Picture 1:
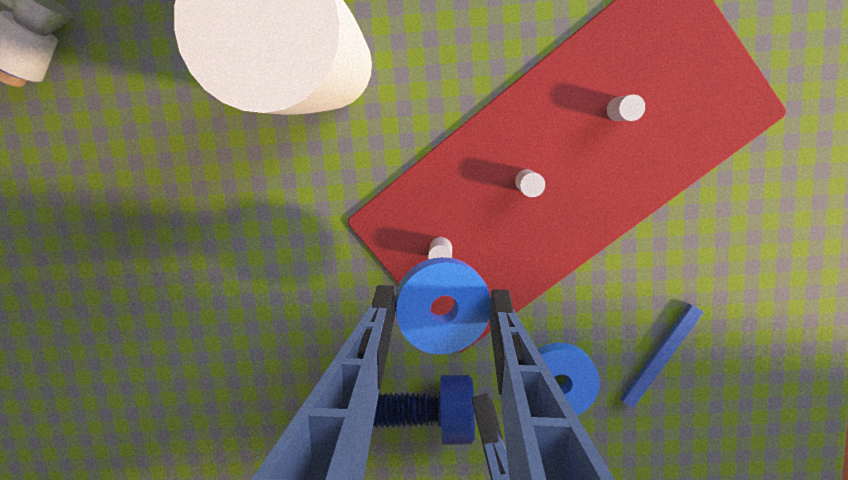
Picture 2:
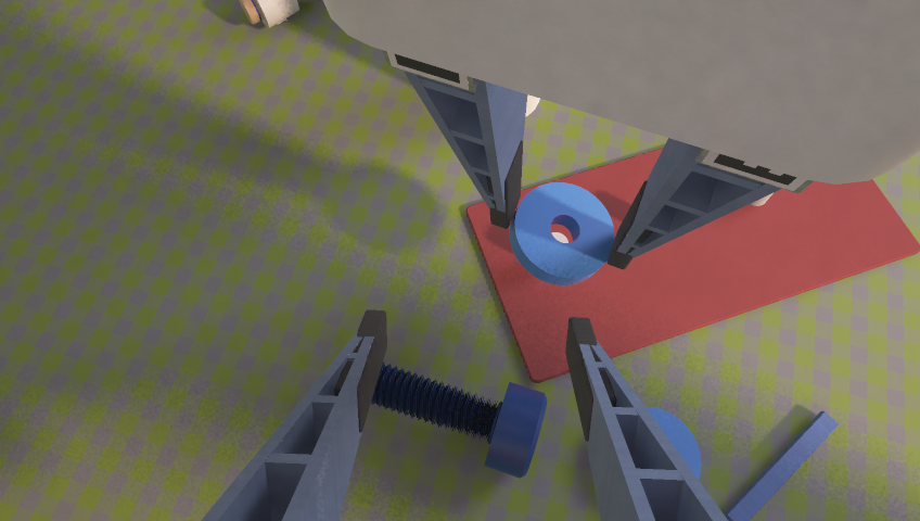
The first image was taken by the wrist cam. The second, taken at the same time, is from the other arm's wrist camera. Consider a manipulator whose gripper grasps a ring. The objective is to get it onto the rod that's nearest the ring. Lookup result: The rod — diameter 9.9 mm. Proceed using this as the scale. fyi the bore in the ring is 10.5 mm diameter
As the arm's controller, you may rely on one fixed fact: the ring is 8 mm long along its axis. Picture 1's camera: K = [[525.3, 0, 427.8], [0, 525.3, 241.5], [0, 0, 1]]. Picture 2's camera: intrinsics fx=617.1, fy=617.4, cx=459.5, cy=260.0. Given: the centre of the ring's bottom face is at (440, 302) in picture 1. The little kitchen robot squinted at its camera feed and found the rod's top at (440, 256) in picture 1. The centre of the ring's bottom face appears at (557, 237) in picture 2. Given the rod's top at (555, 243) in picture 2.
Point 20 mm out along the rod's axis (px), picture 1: (439, 269)
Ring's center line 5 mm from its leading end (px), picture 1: (443, 306)
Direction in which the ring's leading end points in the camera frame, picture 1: [-0.15, -0.22, 0.96]
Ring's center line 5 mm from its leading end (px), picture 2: (562, 232)
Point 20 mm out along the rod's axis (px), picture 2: (563, 219)
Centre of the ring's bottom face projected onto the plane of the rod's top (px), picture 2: (549, 268)
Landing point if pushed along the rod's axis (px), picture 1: (441, 282)
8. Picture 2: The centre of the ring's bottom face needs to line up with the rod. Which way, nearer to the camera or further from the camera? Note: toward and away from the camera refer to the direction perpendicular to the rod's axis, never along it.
Further
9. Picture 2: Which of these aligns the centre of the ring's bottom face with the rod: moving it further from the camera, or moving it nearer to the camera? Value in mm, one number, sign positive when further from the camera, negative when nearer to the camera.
11.1
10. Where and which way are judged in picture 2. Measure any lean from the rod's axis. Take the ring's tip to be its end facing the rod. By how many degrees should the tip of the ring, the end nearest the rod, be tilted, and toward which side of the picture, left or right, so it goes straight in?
11.0° to the right
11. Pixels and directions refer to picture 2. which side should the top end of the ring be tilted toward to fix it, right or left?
left
